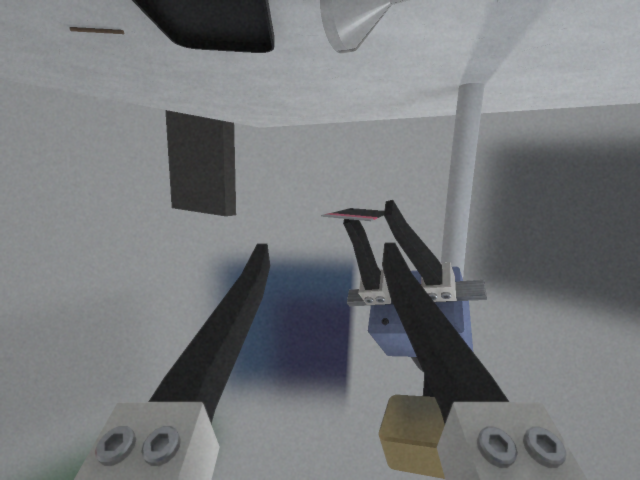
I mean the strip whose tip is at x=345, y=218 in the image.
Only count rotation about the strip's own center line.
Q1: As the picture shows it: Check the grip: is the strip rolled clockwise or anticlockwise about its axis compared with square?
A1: Clockwise
